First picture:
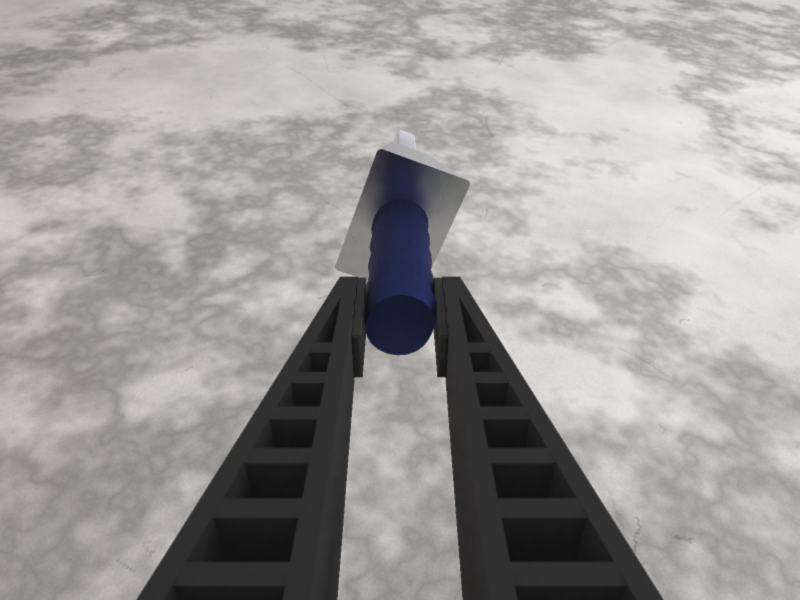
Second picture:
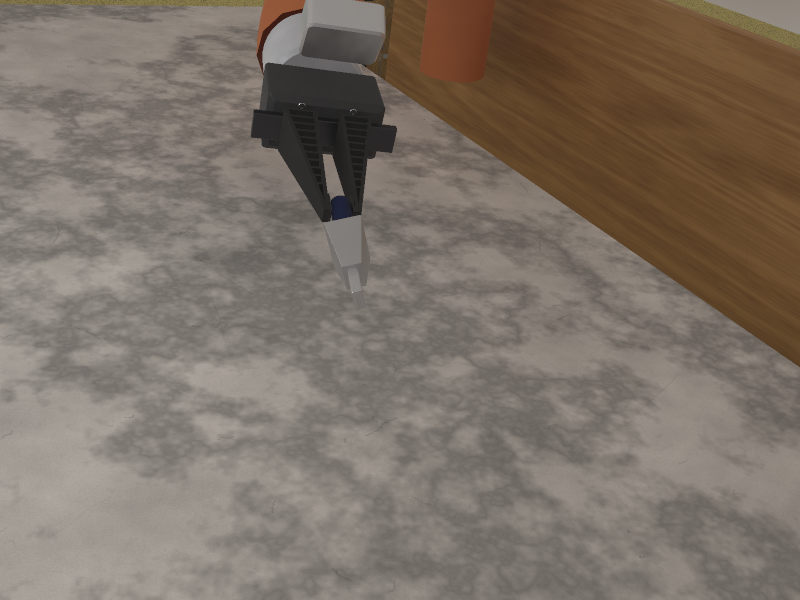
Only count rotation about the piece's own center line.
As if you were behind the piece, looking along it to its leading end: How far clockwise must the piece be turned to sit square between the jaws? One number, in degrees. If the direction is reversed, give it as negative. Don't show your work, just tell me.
-21

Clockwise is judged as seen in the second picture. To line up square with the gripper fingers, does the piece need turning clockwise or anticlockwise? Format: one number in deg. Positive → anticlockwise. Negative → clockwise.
-21

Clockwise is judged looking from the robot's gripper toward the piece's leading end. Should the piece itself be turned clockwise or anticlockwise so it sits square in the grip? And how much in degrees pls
Anticlockwise, 21°

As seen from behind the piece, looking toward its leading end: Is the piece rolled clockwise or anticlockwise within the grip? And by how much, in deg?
Clockwise, 21°
